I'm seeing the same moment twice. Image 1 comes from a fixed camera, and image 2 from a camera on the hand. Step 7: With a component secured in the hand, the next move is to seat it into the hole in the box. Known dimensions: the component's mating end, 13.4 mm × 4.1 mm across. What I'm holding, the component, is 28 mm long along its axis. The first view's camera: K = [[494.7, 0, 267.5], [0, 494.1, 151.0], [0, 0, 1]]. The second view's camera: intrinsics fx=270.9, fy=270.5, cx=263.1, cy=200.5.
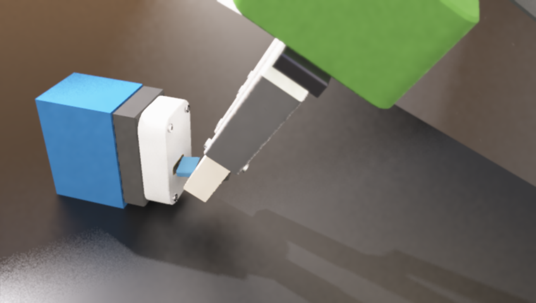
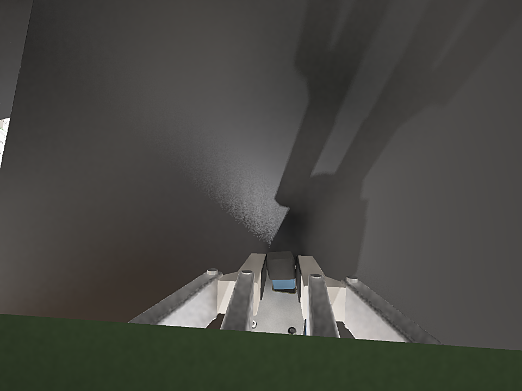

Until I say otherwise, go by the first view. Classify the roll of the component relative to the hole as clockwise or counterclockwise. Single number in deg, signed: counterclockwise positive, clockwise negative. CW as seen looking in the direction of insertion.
8
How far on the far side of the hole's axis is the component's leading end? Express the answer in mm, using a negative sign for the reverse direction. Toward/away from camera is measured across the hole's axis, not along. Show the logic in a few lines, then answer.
The first view: tip at [180, 166], hole at [178, 164]
The second view: tip at [284, 286], hole at [284, 289]
Let g be the gap along the axis, d the offset away from the first view's camera, and s the offset downward in the first view
s ≈ 0.9 mm
In the first view it looks 1.1 mm out along the axis: 0.94 g + 0.35 d = 1.1
In the second view it looks 0.0 mm across the axis (right is positive): -0.69 d + 0.72 s = 0.0
Solving: g = 0.8 mm, d = 0.9 mm
So: 0.9
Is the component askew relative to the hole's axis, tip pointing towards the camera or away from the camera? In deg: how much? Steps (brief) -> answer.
If it were straight, the component would be seen about 70° from end-on
It's seen about 70° from end-on
Its rear end leans 70 - 70 = 0°
So: 0 deg
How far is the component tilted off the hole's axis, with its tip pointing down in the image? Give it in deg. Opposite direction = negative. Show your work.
Tip at [180, 166]
10 mm back along its center line: [197, 167]
If it were straight, that would be at [197, 169]
The difference has a component of 2.5 px up in the image
At about 1.83 px/mm, that's 2.5 / 1.83 = 1.4 mm
Its rear end leans asin(1.4 / 10) = 8° that way, so its tip points down in the image
So: 8
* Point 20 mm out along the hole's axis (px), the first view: [212, 171]
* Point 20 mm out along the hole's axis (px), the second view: [284, 265]
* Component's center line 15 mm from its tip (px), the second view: [281, 270]
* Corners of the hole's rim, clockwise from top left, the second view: [274, 284], [295, 287], [295, 293], [272, 290]
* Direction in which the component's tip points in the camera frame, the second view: [0.15, 0.80, 0.58]
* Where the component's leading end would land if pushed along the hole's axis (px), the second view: [284, 287]
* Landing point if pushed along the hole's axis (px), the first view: [178, 166]
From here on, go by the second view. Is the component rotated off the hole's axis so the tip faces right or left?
Right
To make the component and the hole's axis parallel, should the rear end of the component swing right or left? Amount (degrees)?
6 deg right
